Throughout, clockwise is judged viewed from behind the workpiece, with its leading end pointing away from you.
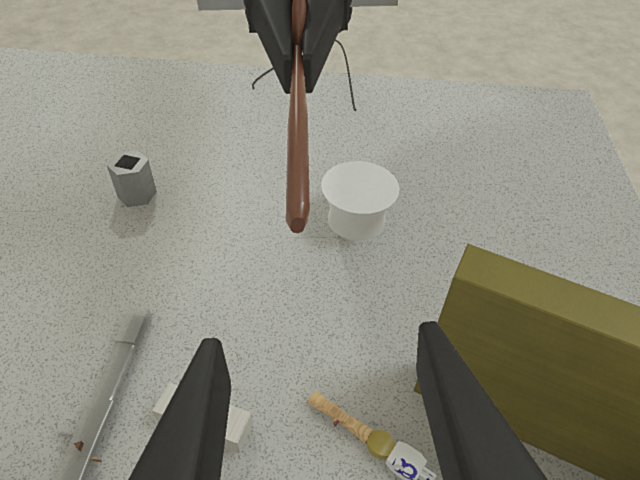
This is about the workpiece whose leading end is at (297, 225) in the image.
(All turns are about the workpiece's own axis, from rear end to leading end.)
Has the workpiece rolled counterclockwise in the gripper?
Yes

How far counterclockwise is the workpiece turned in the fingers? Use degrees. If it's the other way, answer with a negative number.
9
